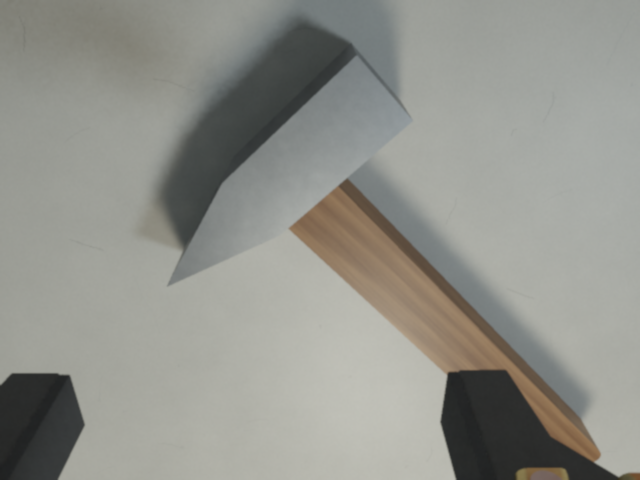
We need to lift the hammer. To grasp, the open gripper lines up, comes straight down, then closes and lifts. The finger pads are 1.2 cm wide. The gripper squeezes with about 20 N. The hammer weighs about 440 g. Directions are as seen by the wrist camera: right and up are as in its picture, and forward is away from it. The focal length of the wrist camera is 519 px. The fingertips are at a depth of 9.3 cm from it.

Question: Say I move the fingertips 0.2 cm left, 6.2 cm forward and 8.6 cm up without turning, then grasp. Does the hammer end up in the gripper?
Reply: No.
